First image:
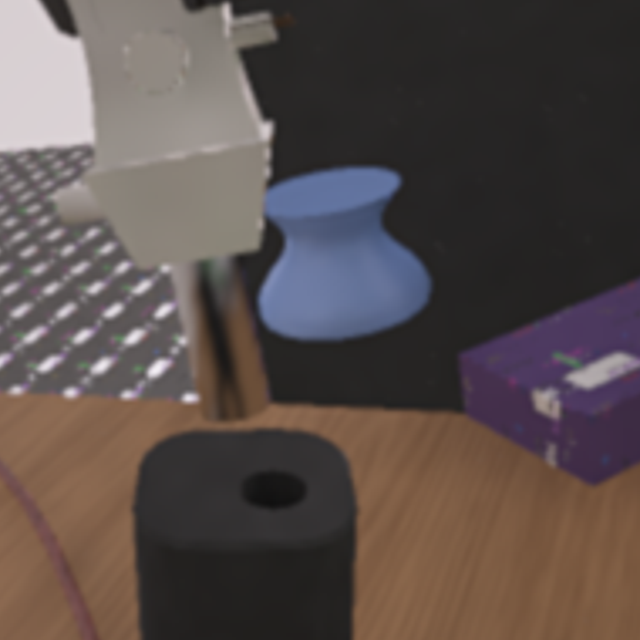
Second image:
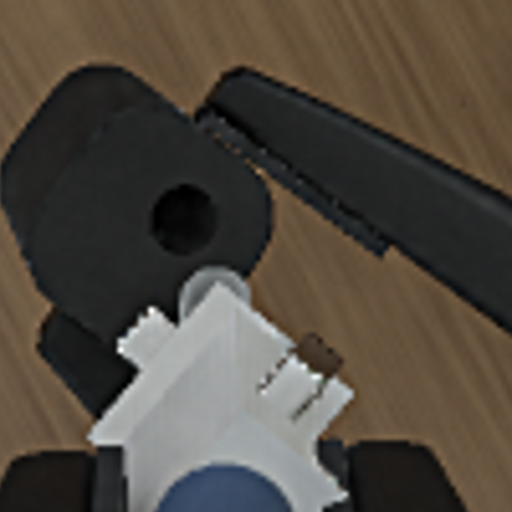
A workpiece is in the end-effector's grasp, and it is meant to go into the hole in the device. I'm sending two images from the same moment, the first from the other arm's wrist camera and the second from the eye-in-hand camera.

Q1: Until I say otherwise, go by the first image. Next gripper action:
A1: Tilt the workpiece's rear end 10.3° right and 7.8° to the near side, pivoting on its leading end. Shift the workpiece 4 mm right and 4 mm to the far side. Then push it straight in.
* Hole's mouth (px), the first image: (273, 489)
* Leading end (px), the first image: (236, 409)
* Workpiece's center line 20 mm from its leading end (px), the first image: (197, 223)
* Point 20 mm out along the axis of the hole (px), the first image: (273, 325)
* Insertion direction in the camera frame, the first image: [0.02, 0.93, 0.37]
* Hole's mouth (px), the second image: (184, 220)
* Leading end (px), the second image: (216, 301)
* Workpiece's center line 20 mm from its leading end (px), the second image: (218, 379)
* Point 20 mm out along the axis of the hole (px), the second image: (227, 267)
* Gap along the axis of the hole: 12 mm
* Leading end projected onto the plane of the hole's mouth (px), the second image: (190, 270)
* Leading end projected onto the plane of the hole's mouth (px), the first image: (237, 509)
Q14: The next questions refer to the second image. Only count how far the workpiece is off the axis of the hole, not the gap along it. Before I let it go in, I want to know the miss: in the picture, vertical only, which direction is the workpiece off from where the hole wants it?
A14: Down
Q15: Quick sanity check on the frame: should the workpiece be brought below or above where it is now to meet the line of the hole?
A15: Above
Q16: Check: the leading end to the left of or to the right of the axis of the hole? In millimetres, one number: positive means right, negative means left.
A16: 1
